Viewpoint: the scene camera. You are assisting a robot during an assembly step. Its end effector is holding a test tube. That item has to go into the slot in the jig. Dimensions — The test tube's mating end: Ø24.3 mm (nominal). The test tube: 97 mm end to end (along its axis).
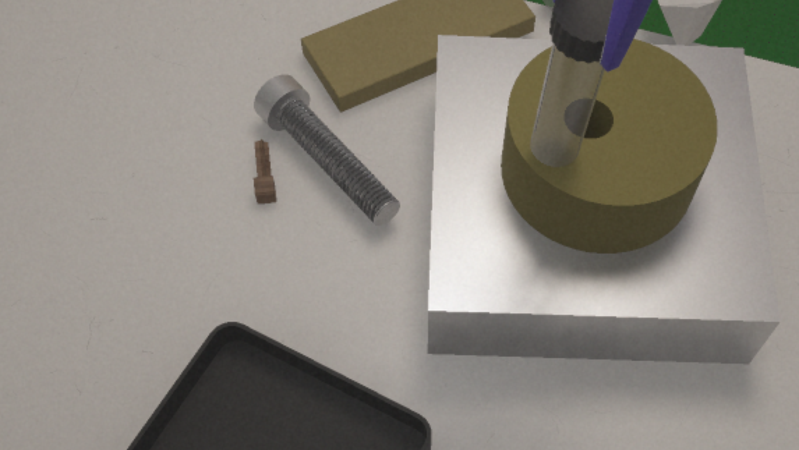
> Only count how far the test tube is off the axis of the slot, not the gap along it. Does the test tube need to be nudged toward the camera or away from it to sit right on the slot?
Away from it
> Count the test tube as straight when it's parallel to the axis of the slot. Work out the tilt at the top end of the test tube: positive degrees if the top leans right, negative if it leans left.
+2°
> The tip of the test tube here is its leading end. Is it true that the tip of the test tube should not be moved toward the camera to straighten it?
No
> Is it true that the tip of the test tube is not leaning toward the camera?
Yes
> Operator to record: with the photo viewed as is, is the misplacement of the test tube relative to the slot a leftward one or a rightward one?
Leftward
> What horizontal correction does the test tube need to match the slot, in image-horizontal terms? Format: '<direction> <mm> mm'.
right 13.3 mm
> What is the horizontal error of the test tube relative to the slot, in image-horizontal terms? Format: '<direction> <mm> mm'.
left 13.3 mm
